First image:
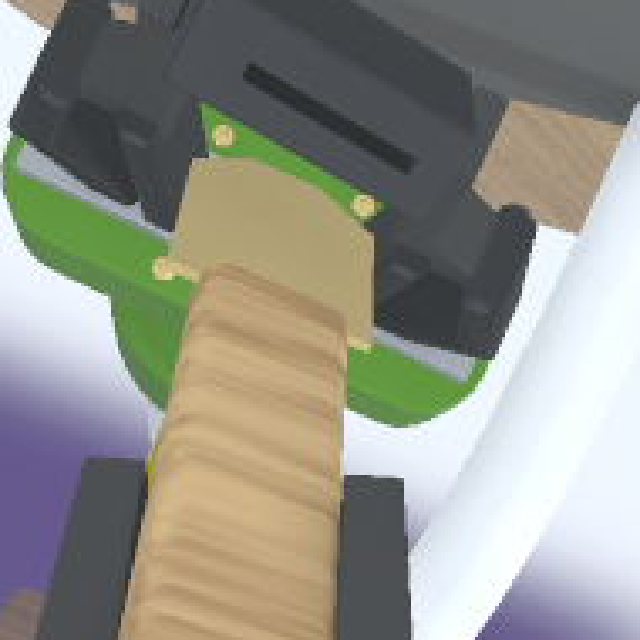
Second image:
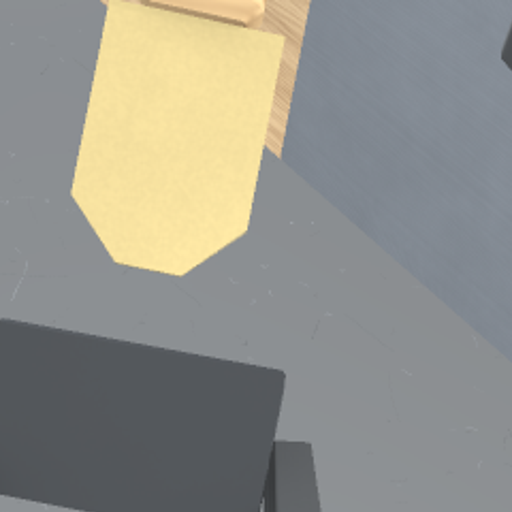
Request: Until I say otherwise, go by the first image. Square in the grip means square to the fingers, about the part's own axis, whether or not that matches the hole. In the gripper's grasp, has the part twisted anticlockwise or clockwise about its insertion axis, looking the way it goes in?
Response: Clockwise
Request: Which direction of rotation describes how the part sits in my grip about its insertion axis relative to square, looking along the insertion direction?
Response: Clockwise
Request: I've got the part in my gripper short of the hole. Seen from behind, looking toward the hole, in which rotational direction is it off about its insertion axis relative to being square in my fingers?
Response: Clockwise
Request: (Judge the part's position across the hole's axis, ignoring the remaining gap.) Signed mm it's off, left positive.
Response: 5 mm
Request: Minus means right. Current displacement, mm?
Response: 5 mm
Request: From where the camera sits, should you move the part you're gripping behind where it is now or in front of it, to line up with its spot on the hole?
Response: In front
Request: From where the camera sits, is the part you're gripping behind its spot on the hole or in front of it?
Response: Behind
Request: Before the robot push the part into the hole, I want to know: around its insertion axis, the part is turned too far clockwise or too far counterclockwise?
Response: Too far counterclockwise
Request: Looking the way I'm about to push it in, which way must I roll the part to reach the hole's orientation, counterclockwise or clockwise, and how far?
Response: Clockwise, 6°.
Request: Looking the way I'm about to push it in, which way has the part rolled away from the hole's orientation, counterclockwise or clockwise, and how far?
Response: Counterclockwise, 6°.
